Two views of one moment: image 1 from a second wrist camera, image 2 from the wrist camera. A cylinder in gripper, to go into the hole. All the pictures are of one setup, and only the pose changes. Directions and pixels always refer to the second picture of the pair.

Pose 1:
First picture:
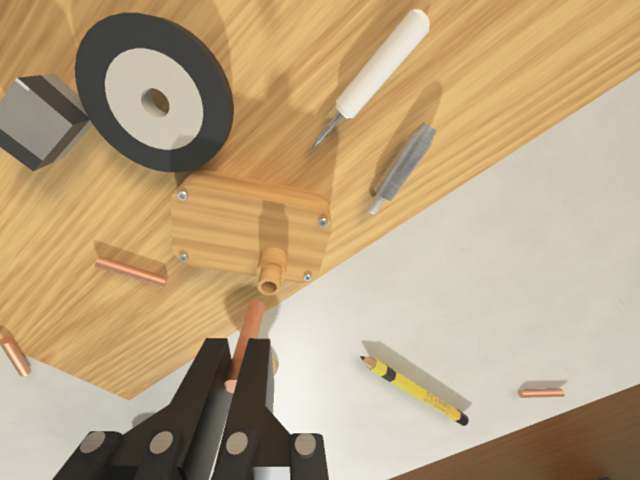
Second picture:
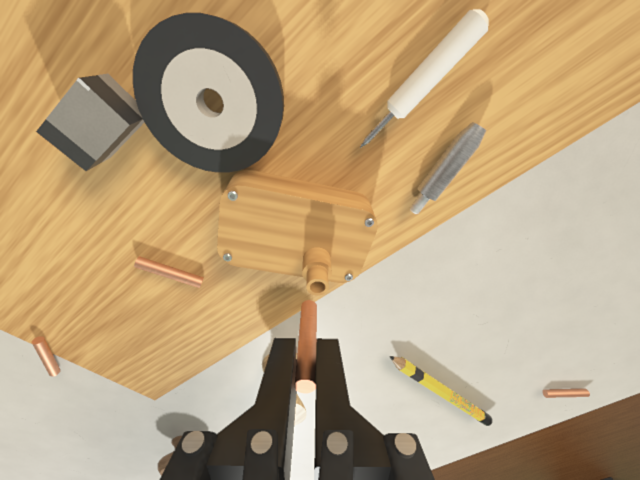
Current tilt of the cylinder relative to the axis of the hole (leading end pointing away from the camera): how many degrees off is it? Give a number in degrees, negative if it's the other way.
4
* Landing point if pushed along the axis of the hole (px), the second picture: (309, 288)
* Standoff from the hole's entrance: 11 mm

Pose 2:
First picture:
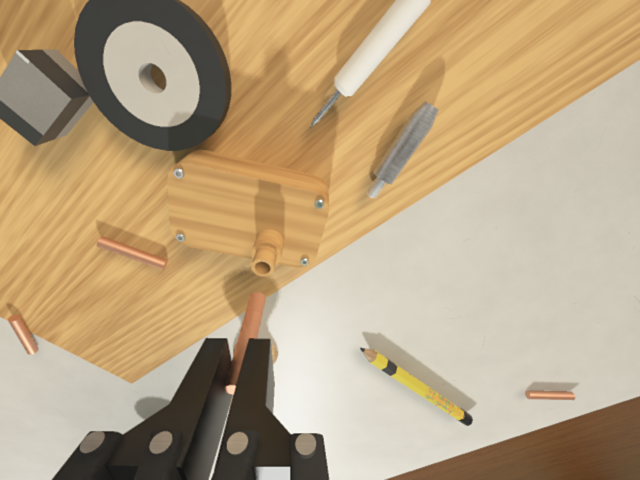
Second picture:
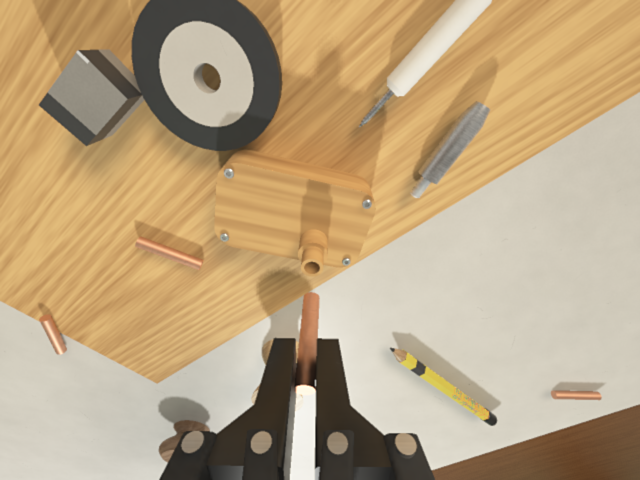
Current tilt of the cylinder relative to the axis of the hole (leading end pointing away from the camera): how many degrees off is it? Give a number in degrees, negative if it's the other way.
-7
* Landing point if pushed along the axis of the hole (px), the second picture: (312, 274)
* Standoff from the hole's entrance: 15 mm

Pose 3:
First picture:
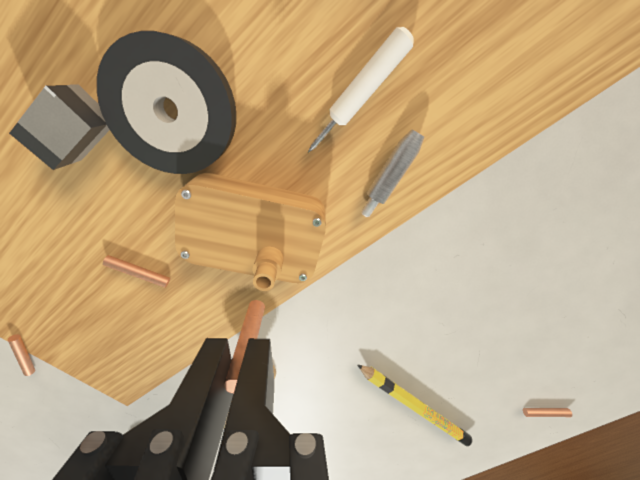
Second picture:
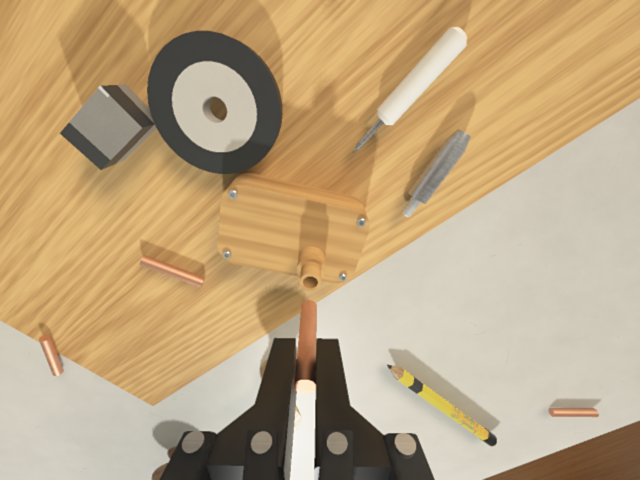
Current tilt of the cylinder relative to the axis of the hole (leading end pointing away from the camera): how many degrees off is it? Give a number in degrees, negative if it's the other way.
0
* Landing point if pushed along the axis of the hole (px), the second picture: (310, 282)
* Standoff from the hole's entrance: 16 mm

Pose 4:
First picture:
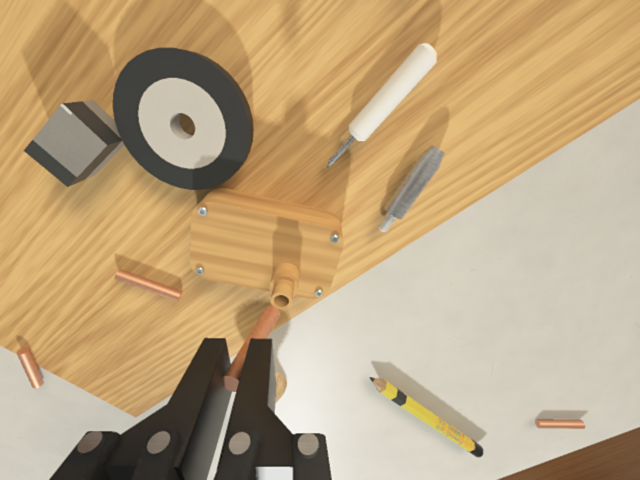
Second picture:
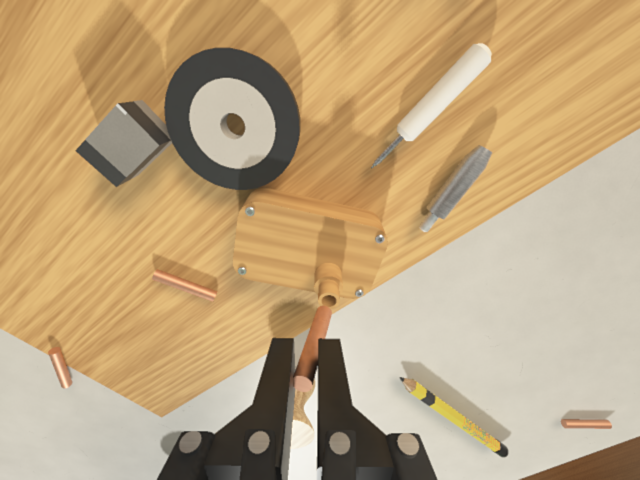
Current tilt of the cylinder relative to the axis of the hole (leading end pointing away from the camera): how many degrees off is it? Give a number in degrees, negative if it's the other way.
6
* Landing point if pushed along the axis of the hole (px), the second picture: (324, 295)
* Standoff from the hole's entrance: 11 mm

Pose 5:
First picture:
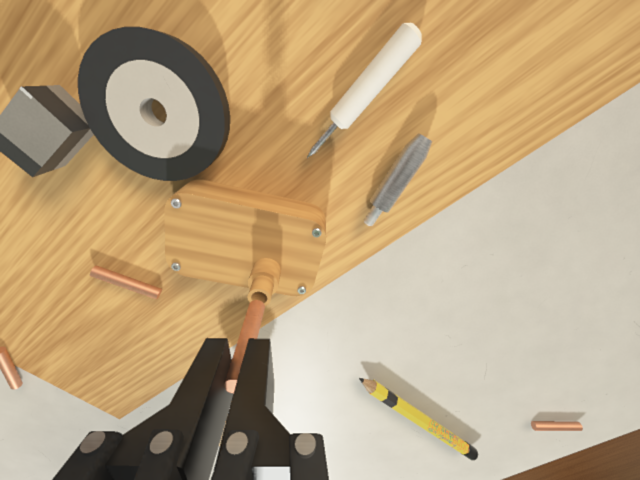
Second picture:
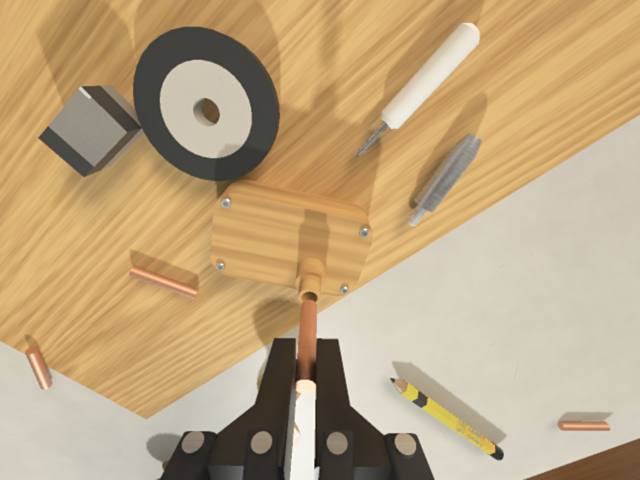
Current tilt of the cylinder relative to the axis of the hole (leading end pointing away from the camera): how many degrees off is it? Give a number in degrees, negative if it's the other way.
0
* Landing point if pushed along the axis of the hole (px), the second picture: (309, 298)
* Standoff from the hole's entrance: 5 mm

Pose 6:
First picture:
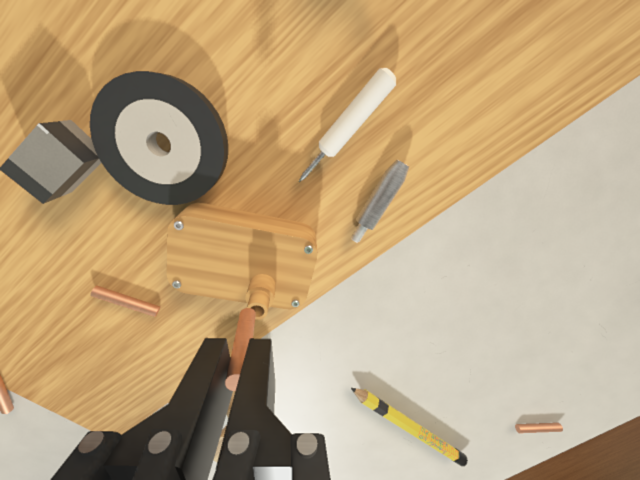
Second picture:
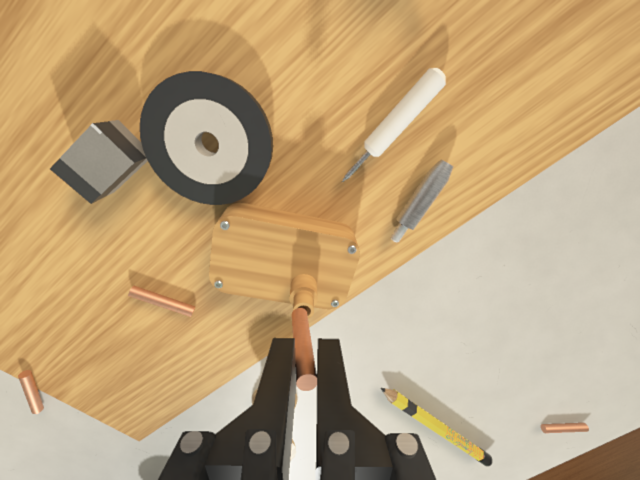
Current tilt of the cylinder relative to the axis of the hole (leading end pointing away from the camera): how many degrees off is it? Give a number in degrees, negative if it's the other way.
6
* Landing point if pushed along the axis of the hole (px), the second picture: (299, 298)
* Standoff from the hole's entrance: 11 mm
